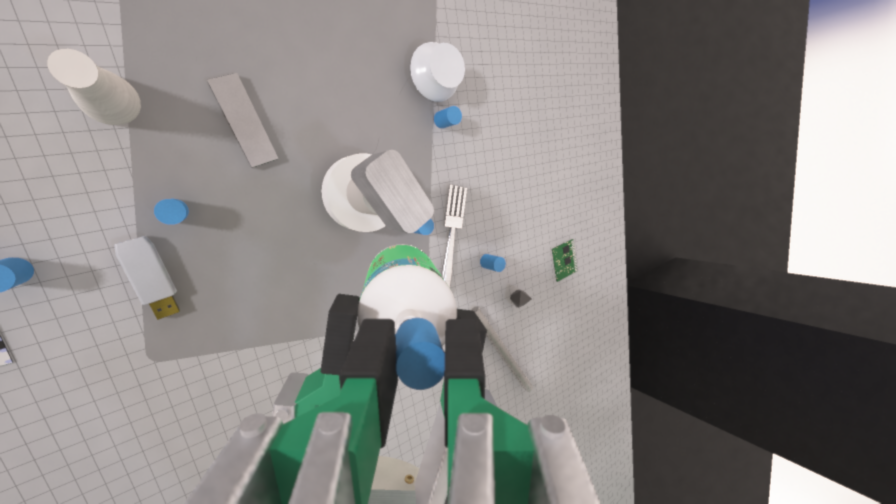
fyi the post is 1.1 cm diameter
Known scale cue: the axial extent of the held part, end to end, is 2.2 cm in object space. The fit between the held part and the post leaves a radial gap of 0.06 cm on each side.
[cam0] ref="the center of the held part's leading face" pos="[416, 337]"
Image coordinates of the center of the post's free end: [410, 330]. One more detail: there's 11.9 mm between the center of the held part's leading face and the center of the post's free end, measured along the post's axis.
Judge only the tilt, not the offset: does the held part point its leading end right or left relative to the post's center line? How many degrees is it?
0 degrees

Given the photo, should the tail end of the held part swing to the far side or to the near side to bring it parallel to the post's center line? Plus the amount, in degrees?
0 degrees

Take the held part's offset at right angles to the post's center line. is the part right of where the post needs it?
yes

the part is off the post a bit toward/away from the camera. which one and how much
toward, 1 mm

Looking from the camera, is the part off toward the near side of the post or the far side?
Near side
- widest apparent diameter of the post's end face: 29 px
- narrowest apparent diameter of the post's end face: 27 px
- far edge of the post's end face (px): [412, 343]
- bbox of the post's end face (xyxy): [396, 316, 424, 343]
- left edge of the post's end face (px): [396, 333]
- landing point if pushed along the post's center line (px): [414, 325]
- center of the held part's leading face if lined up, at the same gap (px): [412, 342]
